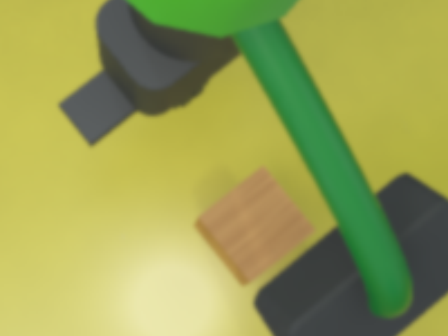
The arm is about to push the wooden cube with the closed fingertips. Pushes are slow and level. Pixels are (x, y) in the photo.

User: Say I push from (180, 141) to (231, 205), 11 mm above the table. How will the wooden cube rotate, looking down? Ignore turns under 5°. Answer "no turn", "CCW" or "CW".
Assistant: no turn
